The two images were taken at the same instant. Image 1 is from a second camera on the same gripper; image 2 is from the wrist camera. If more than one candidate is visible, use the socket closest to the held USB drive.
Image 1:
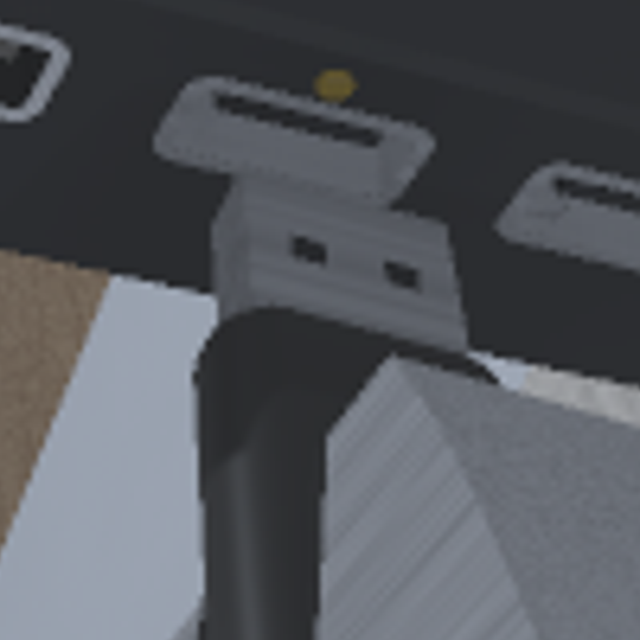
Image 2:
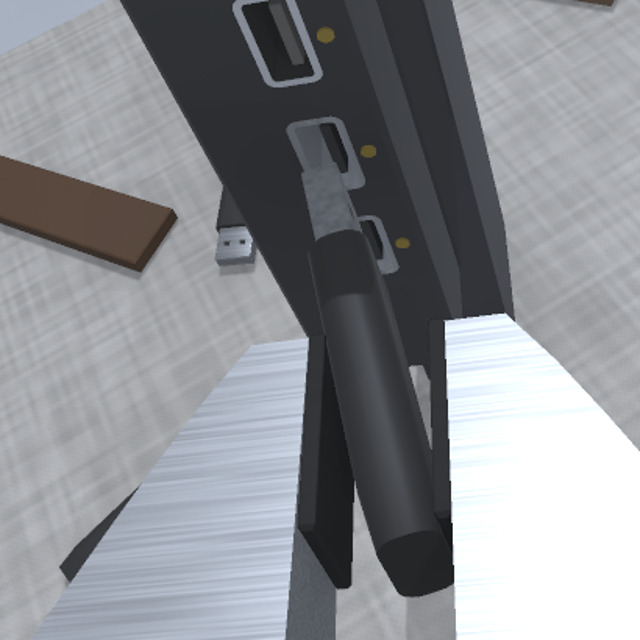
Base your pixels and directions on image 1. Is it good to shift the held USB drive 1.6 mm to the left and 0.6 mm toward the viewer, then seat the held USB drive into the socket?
Not yet. Tilt the held USB drive's rear end 2.2 degrees to the left and 12.7 degrees away from the viewer, pivoting on its tip. Then make that move, and slide it straight in.
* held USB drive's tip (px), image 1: (329,224)
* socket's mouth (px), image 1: (294,143)
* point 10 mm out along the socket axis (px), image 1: (302,291)
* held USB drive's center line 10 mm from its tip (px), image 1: (345,351)
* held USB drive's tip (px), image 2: (330,197)
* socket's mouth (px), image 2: (327,156)
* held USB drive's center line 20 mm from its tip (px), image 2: (361,325)
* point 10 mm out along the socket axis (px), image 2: (325,220)
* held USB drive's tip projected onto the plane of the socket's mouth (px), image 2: (331,164)
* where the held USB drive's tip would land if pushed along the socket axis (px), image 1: (324,148)
